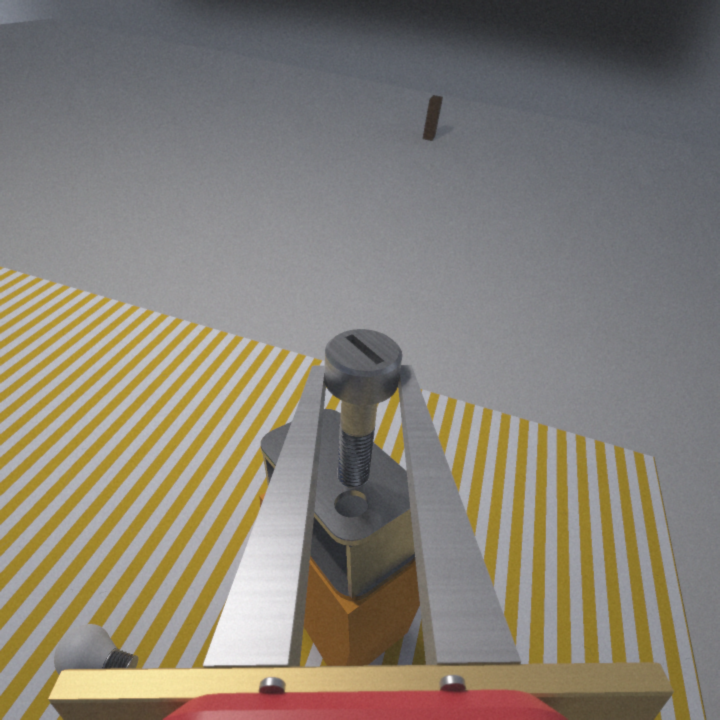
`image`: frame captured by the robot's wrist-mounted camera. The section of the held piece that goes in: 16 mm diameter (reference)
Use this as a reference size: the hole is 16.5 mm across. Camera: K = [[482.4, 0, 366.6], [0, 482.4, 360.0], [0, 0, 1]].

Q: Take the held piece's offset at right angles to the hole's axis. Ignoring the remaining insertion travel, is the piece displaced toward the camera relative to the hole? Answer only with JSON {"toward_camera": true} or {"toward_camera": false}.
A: {"toward_camera": false}
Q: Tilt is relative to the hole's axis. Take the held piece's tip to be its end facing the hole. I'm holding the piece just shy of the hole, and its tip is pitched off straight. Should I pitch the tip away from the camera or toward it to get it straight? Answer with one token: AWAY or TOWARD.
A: TOWARD
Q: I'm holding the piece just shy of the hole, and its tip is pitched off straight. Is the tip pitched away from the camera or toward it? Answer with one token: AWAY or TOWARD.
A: AWAY
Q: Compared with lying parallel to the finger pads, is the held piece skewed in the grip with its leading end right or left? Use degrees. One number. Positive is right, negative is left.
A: -4
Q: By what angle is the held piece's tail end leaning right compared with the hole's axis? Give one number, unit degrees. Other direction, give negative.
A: 4
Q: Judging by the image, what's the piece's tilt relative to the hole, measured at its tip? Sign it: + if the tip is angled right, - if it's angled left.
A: -4°
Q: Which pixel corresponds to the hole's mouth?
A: (351,503)
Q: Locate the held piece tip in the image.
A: (353,476)
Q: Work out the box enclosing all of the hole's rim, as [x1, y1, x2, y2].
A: [334, 490, 368, 517]
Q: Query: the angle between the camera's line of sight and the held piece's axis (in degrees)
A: 39°
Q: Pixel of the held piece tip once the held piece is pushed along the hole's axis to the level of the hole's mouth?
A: (353,488)
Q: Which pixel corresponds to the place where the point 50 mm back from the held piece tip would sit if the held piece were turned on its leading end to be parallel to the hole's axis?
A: (350,393)
